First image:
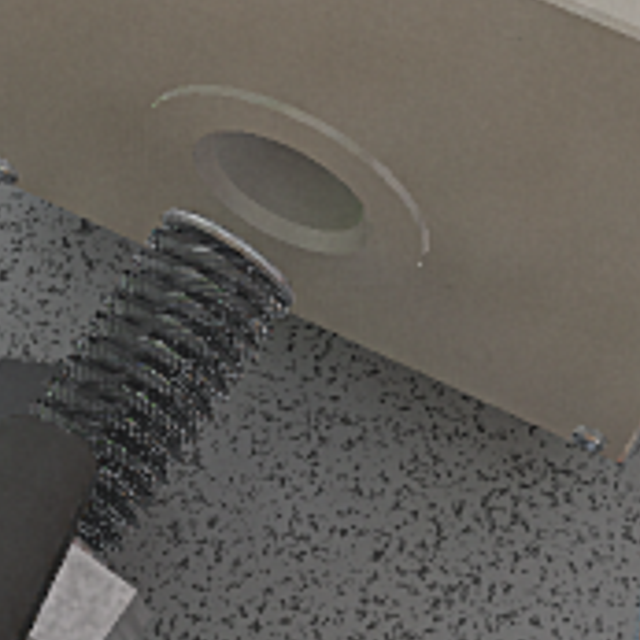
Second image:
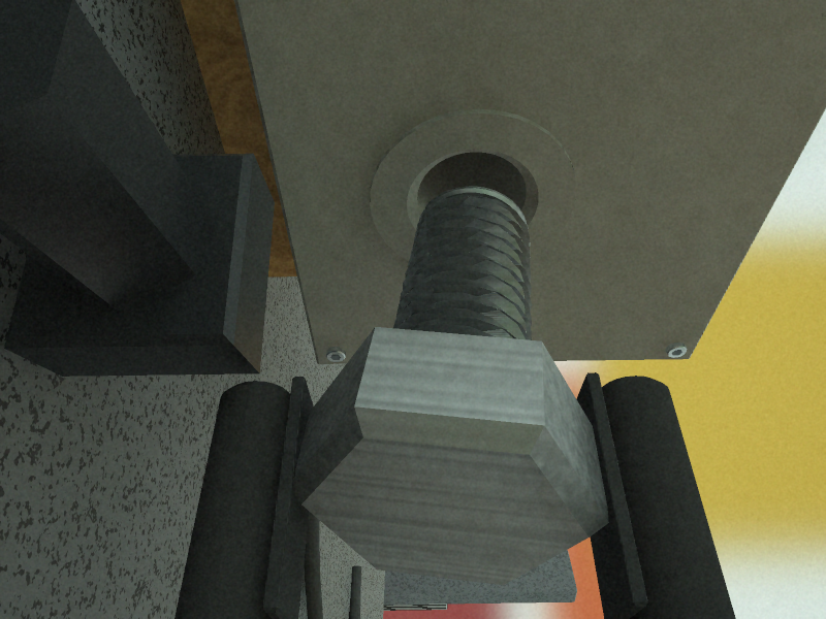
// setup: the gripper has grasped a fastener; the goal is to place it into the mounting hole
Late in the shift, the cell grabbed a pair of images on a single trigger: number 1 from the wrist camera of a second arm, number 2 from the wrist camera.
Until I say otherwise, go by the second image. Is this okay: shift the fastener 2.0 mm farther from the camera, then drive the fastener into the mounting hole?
Not yet. Swing the fastener's rear end 7° right and 8° farther from the camera, pivoting on its leading end. Then make that move, and guide it straight in.
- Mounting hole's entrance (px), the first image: [281, 193]
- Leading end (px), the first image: [231, 254]
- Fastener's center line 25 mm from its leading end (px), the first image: [116, 418]
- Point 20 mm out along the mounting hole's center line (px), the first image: [208, 325]
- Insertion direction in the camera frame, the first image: [0.46, -0.83, 0.31]
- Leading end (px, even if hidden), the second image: [472, 232]
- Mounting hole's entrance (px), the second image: [472, 204]
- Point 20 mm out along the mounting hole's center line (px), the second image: [480, 282]
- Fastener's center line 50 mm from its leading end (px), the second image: [446, 481]
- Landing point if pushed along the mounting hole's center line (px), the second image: [469, 196]
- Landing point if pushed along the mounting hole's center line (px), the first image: [267, 190]
